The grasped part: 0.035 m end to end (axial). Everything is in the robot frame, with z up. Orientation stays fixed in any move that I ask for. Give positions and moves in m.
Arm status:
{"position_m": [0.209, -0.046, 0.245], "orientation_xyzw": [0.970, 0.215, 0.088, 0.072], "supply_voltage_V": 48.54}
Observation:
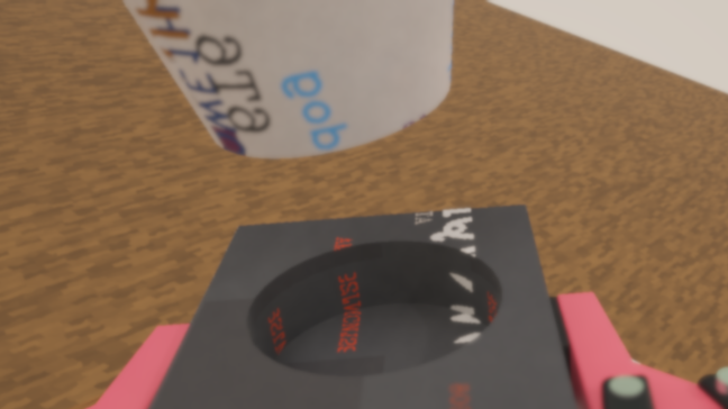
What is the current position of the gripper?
[0.209, -0.046, 0.245]
